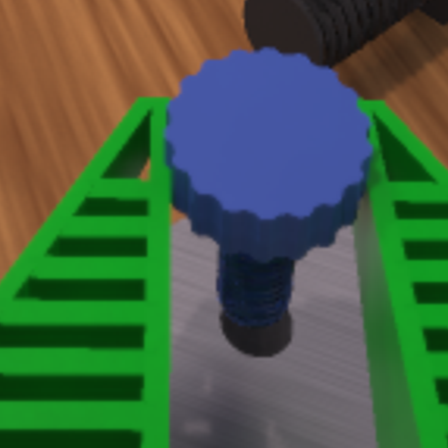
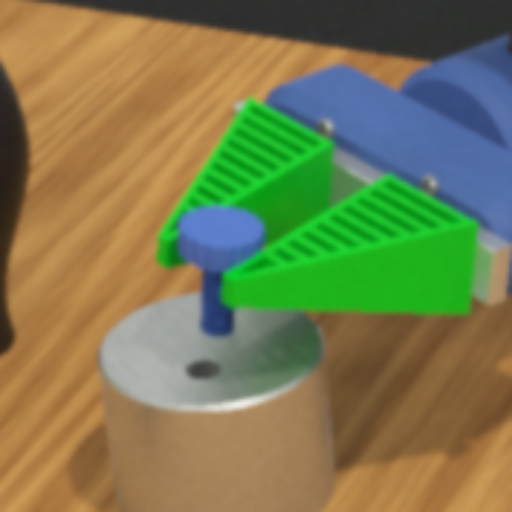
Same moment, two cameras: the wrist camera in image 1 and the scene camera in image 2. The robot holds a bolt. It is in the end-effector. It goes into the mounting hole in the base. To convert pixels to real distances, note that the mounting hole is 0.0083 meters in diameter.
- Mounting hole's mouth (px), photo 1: (256, 322)
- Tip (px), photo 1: (253, 293)
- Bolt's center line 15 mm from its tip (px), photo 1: (261, 205)
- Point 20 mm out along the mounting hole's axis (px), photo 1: (284, 199)
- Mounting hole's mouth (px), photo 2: (203, 369)
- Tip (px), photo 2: (217, 329)
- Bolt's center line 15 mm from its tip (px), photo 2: (219, 272)
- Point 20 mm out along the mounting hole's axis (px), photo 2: (195, 293)
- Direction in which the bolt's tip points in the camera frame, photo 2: [-0.12, 0.77, 0.62]
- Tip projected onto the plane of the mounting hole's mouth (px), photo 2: (220, 366)
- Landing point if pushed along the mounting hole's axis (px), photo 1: (240, 351)
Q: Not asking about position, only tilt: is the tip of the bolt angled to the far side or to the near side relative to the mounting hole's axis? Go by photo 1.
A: Far side
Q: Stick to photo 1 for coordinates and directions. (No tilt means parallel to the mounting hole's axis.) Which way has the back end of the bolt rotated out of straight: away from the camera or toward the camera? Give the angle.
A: Toward the camera, 6°
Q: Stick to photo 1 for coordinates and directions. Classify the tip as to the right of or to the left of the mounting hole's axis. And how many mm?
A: 1.0 mm left
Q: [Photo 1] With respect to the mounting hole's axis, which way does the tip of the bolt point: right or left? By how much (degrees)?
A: 4° right
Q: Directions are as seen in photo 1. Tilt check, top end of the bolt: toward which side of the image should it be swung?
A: Right
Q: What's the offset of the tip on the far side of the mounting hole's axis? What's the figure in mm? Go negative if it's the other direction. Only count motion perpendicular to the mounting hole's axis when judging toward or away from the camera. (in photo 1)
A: -4.0
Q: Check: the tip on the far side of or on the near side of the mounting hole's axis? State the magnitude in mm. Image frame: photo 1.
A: 4.0 mm to the near side
